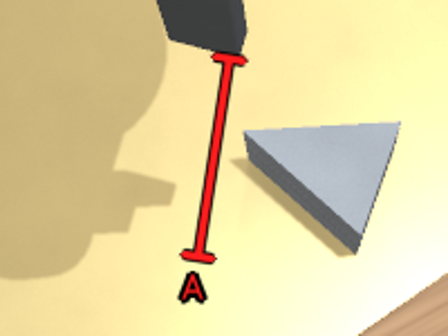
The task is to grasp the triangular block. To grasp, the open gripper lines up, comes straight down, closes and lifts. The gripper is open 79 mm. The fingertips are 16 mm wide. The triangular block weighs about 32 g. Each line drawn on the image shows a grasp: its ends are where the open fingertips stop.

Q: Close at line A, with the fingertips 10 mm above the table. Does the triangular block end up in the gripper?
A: No.
